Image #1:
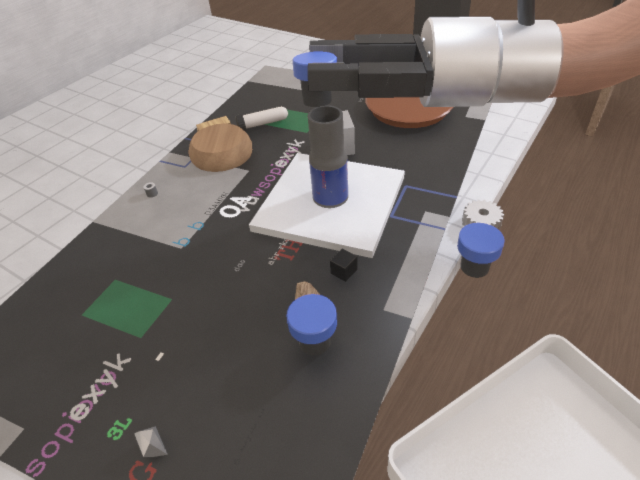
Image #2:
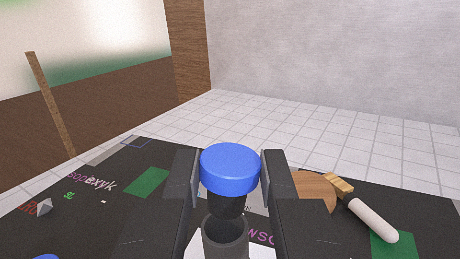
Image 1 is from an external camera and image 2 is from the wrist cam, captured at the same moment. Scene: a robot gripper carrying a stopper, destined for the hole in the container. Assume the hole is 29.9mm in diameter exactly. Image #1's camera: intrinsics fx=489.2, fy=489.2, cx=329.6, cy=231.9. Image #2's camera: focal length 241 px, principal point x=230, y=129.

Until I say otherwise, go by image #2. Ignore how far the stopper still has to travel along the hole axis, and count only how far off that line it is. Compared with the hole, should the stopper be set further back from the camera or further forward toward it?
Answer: Further forward

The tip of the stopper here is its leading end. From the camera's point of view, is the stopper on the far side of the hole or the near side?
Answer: The far side

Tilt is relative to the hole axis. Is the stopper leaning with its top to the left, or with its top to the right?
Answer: Top to the right
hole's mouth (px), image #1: x=325, y=114
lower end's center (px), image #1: x=317, y=101
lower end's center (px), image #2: x=225, y=205
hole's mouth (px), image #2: x=224, y=225
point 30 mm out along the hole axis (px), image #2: x=221, y=194
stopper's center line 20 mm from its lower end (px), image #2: x=228, y=184
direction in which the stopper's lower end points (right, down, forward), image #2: [-0.09, 0.88, 0.47]
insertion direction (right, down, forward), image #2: [0.05, 0.88, 0.47]
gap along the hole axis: 13 mm
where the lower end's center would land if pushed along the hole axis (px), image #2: x=226, y=217
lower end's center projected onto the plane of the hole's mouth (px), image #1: x=318, y=113

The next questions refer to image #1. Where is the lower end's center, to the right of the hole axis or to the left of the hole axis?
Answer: left

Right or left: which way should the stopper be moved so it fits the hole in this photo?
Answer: right
